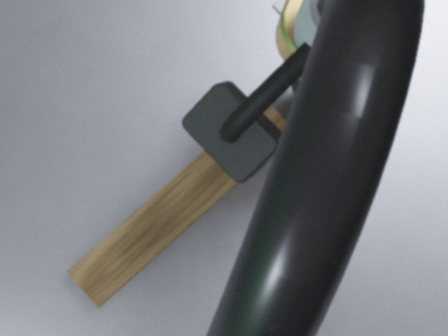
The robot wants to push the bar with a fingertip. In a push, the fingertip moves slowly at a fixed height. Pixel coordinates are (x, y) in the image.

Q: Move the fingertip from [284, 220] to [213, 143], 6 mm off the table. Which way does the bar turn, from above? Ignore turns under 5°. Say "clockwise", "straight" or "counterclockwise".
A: counterclockwise
